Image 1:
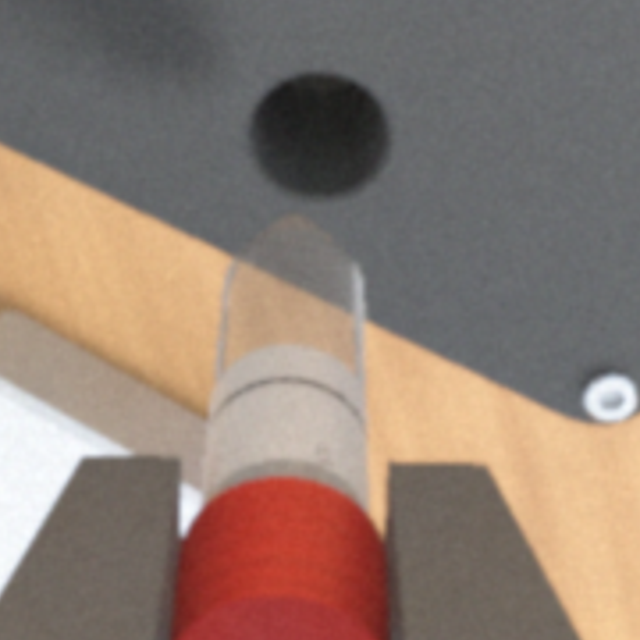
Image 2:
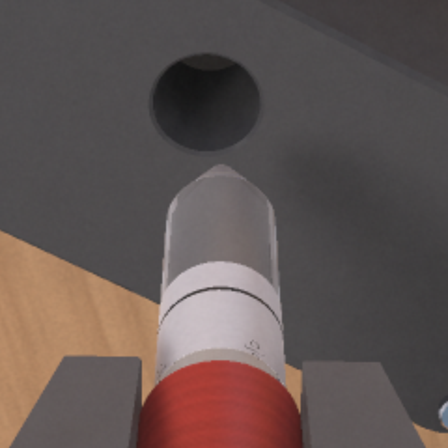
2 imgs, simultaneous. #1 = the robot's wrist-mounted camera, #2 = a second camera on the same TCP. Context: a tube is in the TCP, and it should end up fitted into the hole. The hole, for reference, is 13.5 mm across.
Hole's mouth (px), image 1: (318, 137)
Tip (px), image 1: (295, 227)
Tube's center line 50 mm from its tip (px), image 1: (280, 624)
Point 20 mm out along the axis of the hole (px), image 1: (318, 242)
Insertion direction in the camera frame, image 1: [0.01, -0.35, 0.94]
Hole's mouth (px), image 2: (206, 105)
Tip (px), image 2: (221, 175)
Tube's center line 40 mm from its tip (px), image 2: (219, 398)
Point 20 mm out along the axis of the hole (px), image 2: (203, 185)
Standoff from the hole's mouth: 17.6 mm
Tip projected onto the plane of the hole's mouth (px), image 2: (222, 106)
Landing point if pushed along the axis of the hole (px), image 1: (297, 136)

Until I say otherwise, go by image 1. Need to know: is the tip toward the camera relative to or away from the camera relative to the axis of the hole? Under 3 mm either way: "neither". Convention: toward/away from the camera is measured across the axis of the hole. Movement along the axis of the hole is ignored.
neither

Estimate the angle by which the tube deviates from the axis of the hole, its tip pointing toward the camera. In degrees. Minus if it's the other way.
0

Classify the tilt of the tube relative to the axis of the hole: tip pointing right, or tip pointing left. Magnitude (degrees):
0°

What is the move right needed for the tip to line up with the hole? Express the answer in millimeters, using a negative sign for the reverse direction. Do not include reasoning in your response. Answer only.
+2.0

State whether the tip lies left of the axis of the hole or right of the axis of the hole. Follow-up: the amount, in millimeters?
Left, 2.0 mm
